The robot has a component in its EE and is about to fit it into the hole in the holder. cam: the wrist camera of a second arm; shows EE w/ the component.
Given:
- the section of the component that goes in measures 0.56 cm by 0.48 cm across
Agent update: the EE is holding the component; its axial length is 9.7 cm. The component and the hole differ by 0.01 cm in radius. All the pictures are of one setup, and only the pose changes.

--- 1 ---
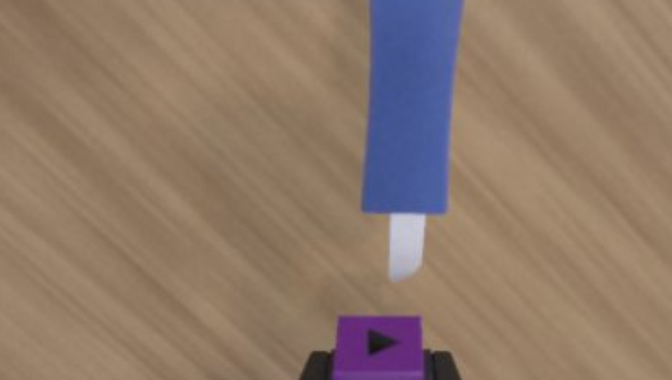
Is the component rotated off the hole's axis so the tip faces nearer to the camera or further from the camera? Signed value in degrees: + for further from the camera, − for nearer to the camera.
+0.2

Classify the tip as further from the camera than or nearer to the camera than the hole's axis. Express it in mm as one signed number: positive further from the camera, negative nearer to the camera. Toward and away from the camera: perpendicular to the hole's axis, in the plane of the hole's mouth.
+2.9
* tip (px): (398, 276)
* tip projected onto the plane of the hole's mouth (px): (398, 328)
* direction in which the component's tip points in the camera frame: [-0.04, 0.82, 0.57]

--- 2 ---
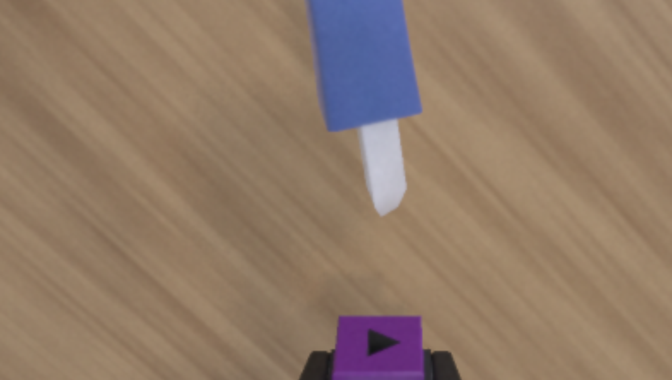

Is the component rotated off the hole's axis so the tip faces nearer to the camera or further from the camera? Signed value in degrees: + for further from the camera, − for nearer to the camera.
-3.0

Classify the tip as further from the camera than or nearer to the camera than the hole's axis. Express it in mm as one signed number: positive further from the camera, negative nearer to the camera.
+0.1
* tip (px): (385, 209)
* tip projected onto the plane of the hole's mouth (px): (386, 341)
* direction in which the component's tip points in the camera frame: [0.12, 0.84, 0.52]

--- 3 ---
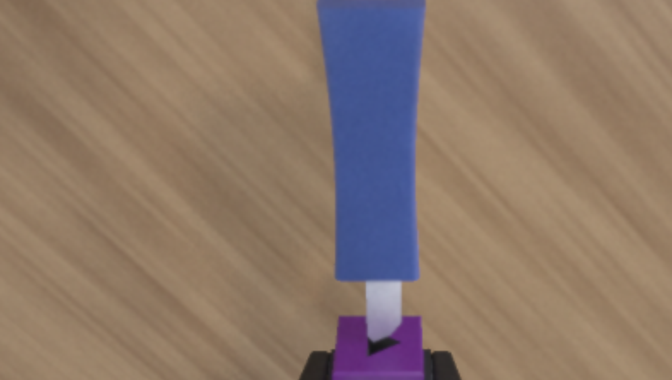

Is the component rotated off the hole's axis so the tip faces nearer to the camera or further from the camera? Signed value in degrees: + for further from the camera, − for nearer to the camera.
0.0

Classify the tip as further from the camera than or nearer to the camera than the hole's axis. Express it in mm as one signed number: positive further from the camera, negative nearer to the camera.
0.0
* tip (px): (379, 334)
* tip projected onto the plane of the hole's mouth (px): (379, 342)
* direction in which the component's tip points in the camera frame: [0.00, 0.82, 0.57]

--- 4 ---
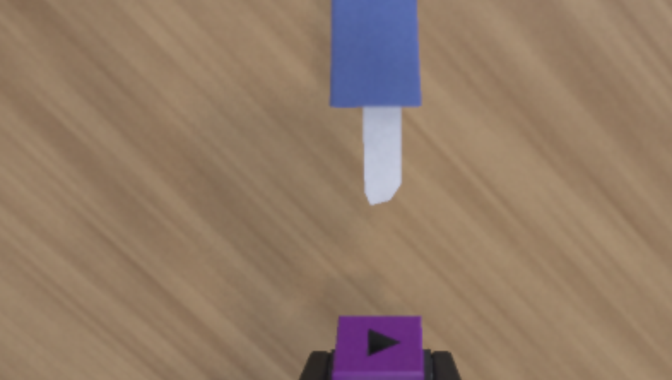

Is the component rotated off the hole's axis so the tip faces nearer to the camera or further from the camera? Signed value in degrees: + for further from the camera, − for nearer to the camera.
-9.6

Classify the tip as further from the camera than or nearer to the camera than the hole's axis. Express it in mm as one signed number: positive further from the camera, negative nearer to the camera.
+3.8
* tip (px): (377, 200)
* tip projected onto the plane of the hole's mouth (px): (379, 324)
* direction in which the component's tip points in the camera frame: [0.00, 0.91, 0.42]
